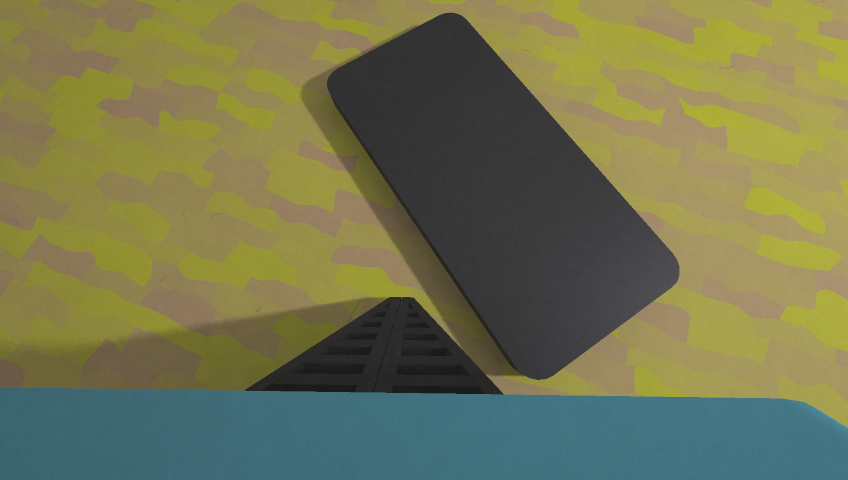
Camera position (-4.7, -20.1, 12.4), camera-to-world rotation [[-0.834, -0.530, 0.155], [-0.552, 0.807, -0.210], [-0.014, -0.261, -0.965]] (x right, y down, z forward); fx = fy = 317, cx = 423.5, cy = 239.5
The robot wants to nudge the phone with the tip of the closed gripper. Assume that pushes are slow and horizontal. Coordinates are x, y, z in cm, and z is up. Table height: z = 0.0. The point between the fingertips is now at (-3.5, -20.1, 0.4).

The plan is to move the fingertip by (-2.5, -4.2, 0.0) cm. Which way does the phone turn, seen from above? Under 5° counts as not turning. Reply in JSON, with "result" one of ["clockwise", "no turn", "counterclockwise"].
{"result": "counterclockwise"}

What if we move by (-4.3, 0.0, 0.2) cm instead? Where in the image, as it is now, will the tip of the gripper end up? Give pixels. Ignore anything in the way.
(503, 376)
